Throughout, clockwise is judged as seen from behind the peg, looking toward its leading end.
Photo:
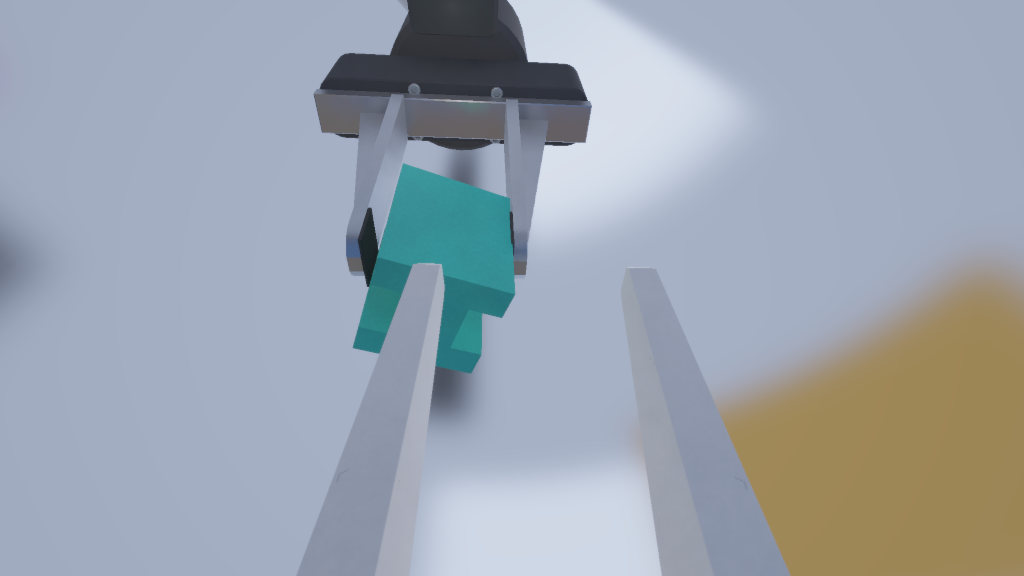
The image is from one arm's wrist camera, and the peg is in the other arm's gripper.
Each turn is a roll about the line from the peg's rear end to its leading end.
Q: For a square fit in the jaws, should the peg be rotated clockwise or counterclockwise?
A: Clockwise
